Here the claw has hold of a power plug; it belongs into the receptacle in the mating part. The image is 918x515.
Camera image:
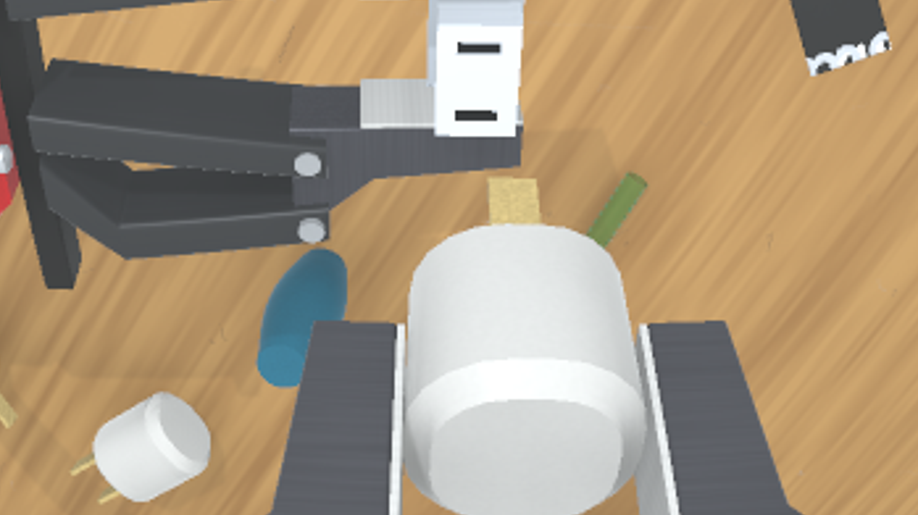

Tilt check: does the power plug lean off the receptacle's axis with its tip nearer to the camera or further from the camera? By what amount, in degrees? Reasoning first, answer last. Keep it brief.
If it were straight, the power plug would be seen about 41° from end-on
It's seen about 37° from end-on
Its tail end leans 41 - 37 = 4° nearer to the camera, so its tip points further from the camera
Answer: further, 4°
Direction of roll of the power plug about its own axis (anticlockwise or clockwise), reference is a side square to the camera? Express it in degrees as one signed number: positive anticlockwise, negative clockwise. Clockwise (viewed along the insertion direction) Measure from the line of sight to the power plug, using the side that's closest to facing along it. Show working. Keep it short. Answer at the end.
Across its tip, its midline runs from (485, 218) to (532, 219)
Square to the camera, that would run from (485, 220) to (532, 217)
So it's rolled about 6° clockwise
Answer: -6
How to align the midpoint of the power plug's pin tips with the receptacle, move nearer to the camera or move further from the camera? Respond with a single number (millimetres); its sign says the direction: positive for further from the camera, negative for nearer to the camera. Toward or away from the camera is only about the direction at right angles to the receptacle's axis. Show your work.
Tip at (509, 219), receptacle at (477, 82)
Gap along the axis ≈ 30.9 mm
Pushed straight in, it lands at (500, 92)
Its miss has a component of 11.0 px further from the camera
Scale that way ≈ 5.26 px/mm
Offset = 11.0 / 5.26 = 2.1 mm
Answer: -2.1
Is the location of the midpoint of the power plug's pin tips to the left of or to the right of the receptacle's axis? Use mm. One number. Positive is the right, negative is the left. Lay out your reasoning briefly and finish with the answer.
Tip at (509, 219), receptacle at (477, 82)
Gap along the axis ≈ 30.9 mm
Pushed straight in, it lands at (500, 92)
Its miss has a component of 21.9 px to the right
Scale that way ≈ 6.37 px/mm
Offset = 21.9 / 6.37 = 3.4 mm
Answer: 3.4
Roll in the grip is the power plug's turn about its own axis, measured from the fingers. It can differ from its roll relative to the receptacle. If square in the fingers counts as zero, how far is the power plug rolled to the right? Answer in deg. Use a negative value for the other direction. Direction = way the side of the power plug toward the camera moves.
0
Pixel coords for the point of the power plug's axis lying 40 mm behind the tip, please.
(523, 436)
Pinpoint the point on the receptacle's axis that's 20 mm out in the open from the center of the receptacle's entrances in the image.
(480, 160)
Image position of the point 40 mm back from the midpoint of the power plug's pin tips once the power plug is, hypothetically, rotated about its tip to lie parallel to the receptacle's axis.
(525, 452)
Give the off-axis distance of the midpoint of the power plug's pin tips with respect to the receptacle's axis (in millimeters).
4.0 mm
